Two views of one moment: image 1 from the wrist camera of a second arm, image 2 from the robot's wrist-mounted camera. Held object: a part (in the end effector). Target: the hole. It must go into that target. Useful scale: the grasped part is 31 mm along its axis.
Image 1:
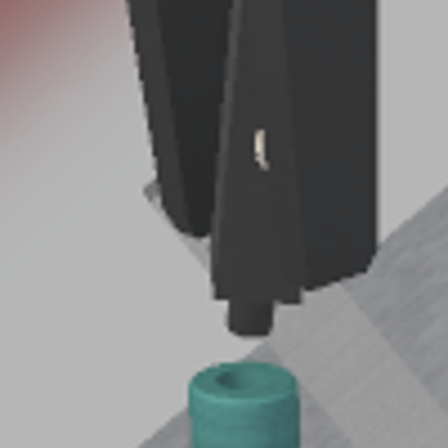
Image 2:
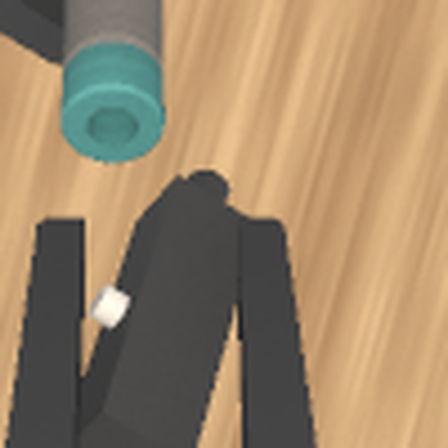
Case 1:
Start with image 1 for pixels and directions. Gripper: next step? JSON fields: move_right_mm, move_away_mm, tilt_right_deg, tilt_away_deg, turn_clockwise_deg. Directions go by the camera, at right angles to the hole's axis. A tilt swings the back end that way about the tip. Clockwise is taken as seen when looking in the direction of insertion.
{"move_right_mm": -0.5, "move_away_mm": -9.5, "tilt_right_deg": -6, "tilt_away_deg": 10, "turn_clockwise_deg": 0}

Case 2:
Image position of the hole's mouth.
(243, 379)

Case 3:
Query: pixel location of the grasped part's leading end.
(249, 327)

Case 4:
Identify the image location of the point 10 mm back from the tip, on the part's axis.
(261, 212)

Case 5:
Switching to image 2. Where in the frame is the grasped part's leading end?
(208, 185)

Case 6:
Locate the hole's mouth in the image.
(112, 127)

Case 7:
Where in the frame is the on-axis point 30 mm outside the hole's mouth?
(107, 405)

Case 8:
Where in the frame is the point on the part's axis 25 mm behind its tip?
(140, 406)

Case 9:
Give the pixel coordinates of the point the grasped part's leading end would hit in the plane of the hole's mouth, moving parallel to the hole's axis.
(208, 181)

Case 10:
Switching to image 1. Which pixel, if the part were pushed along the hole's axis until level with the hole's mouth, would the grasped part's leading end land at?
(249, 334)

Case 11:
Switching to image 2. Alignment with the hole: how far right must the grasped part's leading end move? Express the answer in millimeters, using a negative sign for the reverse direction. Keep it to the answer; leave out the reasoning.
-7.6

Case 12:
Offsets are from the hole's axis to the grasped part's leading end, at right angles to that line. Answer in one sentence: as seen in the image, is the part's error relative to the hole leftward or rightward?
Its error is rightward.
